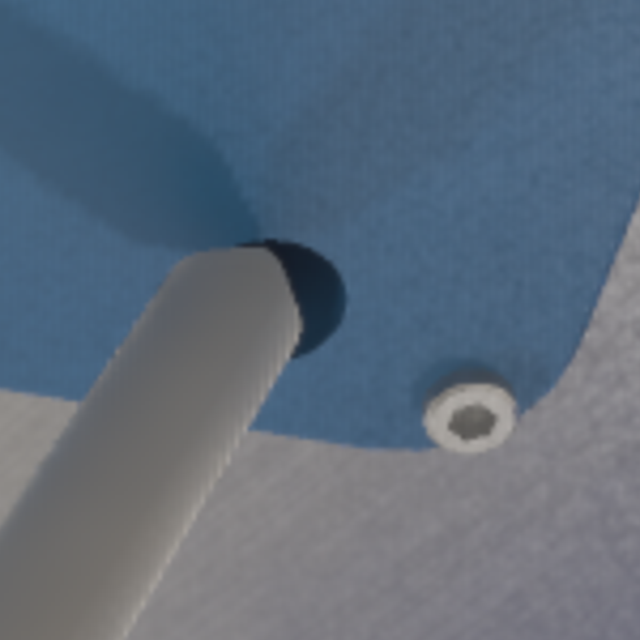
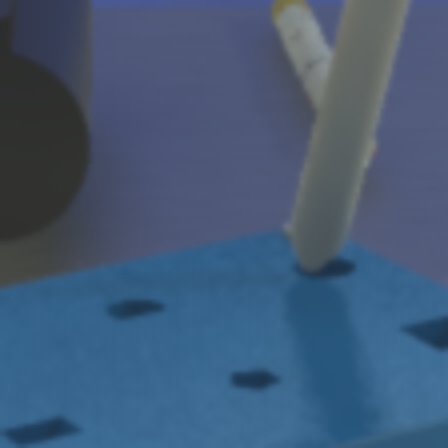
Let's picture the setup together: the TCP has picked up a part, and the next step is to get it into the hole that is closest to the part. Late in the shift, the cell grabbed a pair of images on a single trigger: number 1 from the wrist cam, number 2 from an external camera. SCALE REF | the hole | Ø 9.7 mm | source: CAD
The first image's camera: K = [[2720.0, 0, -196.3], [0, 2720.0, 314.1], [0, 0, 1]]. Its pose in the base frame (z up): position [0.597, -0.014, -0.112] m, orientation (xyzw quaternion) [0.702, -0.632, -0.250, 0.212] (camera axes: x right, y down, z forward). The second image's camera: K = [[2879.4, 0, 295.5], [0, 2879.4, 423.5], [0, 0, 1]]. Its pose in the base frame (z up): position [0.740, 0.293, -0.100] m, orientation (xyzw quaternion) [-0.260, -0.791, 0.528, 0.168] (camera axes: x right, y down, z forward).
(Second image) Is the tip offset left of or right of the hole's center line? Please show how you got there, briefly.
Tip at (310, 264), hole at (324, 267)
Gap along the axis ≈ 1.7 mm
Pushed straight in, it lands at (310, 274)
Its miss has a component of 14.4 px left
Scale that way ≈ 6.6 px/mm
Offset = 14.4 / 6.6 = 2.2 mm
So: Left
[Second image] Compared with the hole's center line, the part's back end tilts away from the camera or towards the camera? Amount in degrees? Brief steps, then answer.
If it were straight, the part would be seen about 70° from end-on
It's seen about 53° from end-on
Its back end leans 70 - 53 = 17° towards the camera, so its tip points away from the camera
So: Towards, 17°
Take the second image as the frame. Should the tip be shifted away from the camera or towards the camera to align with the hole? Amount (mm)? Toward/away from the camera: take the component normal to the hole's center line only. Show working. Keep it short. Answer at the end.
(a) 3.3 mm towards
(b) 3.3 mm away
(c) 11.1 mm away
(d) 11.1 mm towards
The second image: tip at (310, 264), hole at (324, 267)
The first image: tip at (257, 268), hole at (267, 302)
Let g be the gap along the axis, d the offset away from the second image's camera, and s the offset to the right in the second image
s ≈ -2.2 mm
In the second image it looks 0.5 mm out along the axis: 0.94 g + 0.34 d = 0.5
In the first image it looks -0.4 mm across the axis (right is positive): 0.64 d - 0.77 s = -0.4
Solving: g = 1.7 mm, d = -3.3 mm
So: b
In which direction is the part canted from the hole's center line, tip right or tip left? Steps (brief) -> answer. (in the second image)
Tip at (310, 264)
30 mm back along its center line: (351, 102)
If it were straight, that would be at (308, 71)
The difference has a component of 42.2 px right
At about 6.88 px/mm, that's 42.2 / 6.88 = 6.1 mm
Its back end leans asin(6.1 / 30) = 12° that way, so its tip points left
So: Left
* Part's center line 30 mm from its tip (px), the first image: (77, 556)
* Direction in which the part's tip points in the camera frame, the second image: [-0.19, 0.74, 0.64]
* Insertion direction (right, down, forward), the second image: [0.01, 0.92, 0.39]
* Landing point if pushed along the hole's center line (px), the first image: (256, 252)
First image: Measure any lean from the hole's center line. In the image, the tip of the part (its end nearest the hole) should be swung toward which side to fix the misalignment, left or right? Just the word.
left
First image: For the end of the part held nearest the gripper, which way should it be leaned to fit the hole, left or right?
right
